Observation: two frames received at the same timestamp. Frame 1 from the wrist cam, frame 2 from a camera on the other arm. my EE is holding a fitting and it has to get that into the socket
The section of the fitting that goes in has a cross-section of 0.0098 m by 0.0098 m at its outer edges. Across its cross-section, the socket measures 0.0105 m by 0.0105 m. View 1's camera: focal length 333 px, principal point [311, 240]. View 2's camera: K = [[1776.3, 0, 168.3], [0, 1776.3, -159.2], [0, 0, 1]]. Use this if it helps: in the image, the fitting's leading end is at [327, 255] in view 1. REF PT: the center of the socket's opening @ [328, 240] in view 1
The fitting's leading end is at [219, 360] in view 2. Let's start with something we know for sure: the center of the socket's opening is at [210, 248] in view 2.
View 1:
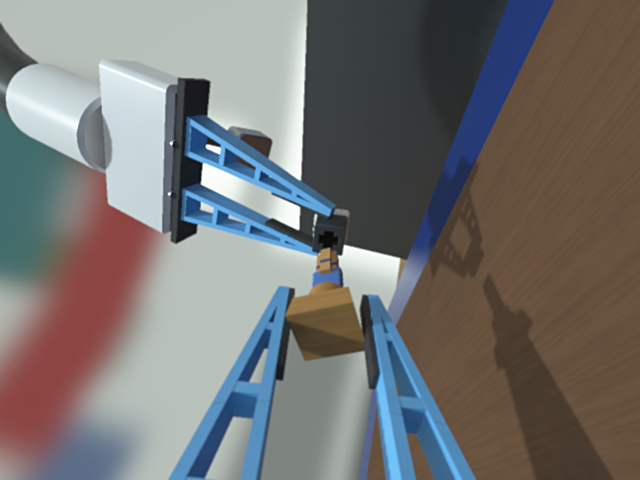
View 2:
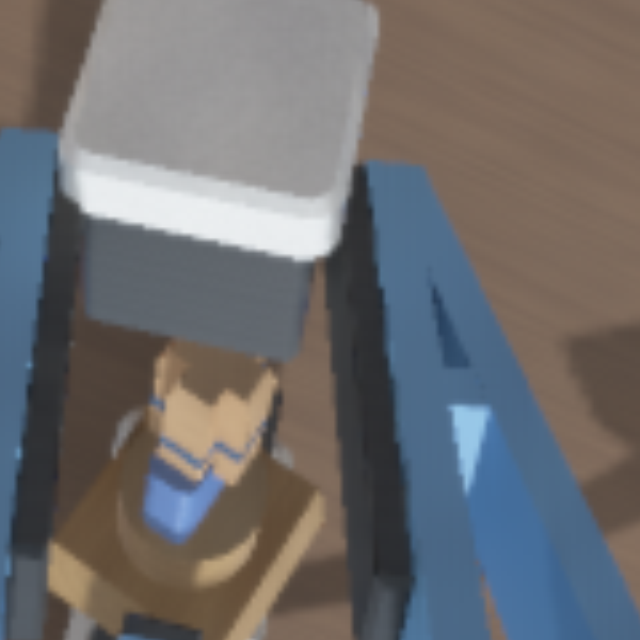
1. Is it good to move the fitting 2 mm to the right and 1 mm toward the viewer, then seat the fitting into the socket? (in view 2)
No. That move goes the wrong way. Swing the fitting's rear end 2° to the right and 5° toward the viewer, pivoting on its tip. Turn it 21° clockwise, as seen from its rear end. Move the fitting 2 mm to the left and 1 mm toward the viewer. Then guide it straight in.

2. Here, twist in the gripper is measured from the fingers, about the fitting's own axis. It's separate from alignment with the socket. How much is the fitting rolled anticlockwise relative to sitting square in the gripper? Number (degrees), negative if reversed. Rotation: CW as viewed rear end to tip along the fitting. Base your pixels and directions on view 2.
21

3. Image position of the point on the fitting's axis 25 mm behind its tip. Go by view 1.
[327, 287]

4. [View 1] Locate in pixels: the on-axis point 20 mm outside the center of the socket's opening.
[325, 258]

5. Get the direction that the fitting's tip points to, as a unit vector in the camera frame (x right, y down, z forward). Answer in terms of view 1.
[0.05, -0.49, 0.87]

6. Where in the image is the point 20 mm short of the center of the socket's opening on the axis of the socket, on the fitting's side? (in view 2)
[201, 367]

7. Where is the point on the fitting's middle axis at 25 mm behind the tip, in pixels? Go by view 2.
[198, 461]

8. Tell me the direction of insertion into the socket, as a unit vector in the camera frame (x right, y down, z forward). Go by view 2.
[0.03, -0.70, -0.72]

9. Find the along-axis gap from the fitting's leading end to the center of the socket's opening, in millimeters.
20

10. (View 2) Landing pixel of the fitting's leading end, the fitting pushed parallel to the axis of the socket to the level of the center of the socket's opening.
[230, 242]

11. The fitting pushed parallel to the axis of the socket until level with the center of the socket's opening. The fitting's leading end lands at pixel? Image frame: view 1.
[330, 238]

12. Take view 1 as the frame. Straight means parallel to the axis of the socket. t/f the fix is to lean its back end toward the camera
true

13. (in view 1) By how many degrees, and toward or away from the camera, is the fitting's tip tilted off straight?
3 degrees, toward the camera.
